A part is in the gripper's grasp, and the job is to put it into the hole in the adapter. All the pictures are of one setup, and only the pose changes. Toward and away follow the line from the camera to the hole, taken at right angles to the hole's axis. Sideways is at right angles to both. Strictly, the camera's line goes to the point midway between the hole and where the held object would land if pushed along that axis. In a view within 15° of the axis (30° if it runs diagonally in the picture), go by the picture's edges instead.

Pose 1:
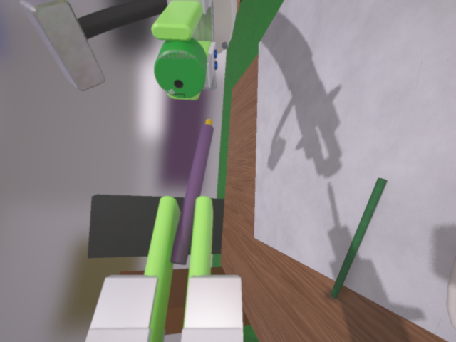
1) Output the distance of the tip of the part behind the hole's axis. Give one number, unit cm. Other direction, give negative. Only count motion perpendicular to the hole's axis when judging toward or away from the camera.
1.80

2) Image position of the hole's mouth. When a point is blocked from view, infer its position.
[178, 84]

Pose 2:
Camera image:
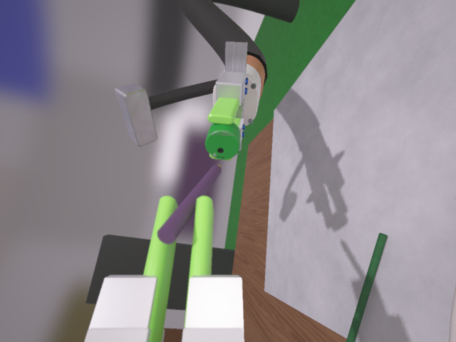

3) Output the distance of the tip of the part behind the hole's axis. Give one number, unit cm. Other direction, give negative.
0.40

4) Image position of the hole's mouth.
[220, 150]

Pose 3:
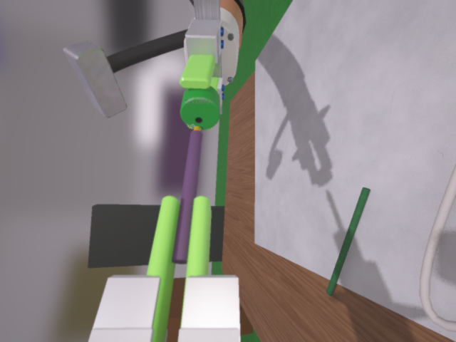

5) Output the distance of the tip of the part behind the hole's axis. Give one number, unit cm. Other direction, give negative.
-0.16

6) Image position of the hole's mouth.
[198, 120]

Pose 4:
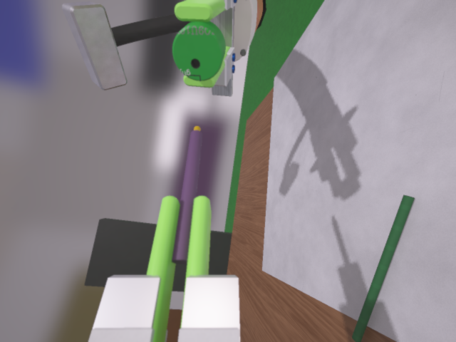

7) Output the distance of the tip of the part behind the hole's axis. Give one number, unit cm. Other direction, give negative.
3.18

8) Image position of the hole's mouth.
[195, 63]

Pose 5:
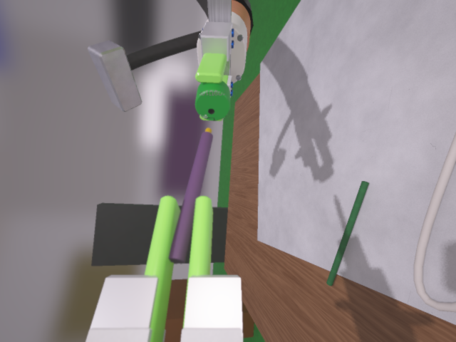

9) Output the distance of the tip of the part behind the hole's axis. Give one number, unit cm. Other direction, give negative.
-0.55

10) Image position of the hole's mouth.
[211, 111]
